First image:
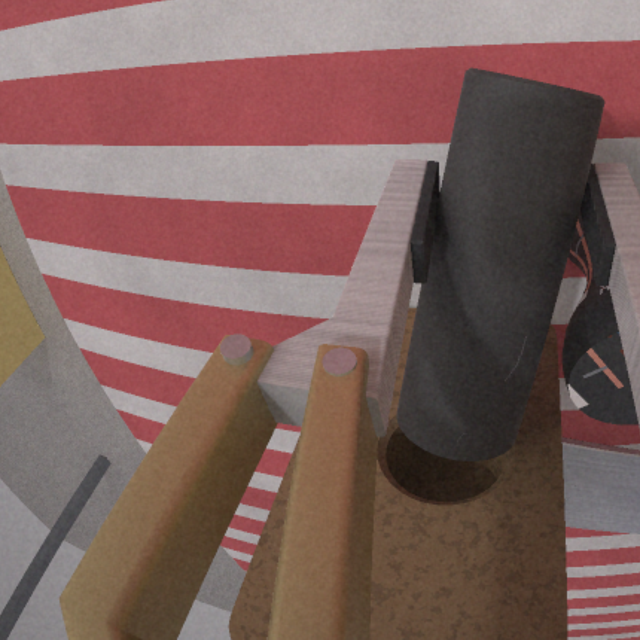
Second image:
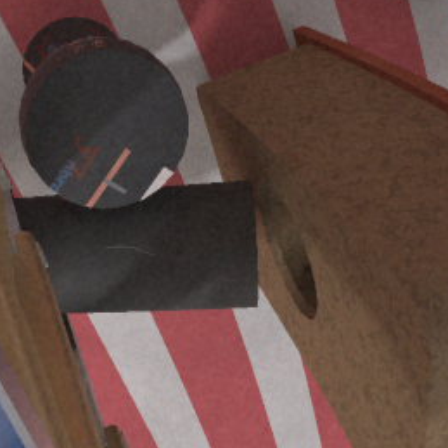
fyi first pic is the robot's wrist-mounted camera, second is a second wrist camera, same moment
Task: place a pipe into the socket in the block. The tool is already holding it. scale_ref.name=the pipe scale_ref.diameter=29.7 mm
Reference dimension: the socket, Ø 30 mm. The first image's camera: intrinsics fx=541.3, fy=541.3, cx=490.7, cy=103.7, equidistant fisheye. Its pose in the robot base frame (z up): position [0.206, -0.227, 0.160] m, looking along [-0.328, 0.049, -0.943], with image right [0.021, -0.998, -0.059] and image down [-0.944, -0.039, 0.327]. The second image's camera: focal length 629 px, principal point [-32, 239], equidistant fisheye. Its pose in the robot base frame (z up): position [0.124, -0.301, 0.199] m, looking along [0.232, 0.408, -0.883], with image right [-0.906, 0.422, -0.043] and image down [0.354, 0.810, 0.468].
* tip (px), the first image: [457, 422]
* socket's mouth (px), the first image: [445, 448]
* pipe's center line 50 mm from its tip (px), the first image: [501, 236]
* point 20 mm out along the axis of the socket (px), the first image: [442, 399]
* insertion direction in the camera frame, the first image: [-0.02, 0.94, 0.33]
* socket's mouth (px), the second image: [286, 250]
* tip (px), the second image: [254, 243]
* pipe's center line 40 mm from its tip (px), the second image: [91, 252]
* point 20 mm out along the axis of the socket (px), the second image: [209, 281]
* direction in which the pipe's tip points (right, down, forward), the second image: [0.91, -0.06, -0.41]
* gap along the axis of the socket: 0.6 cm
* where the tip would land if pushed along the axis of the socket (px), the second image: [278, 233]
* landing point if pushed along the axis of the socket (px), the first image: [457, 437]

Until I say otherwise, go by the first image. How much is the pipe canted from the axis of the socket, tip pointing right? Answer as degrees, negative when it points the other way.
-12

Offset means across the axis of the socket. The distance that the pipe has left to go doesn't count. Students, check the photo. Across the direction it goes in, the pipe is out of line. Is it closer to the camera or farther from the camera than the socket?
Farther

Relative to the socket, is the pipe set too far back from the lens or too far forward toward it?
Too far back from the lens, 4 mm.

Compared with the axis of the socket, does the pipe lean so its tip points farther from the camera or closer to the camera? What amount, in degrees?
closer, 16°

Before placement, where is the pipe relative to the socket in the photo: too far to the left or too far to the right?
It's too far to the right.
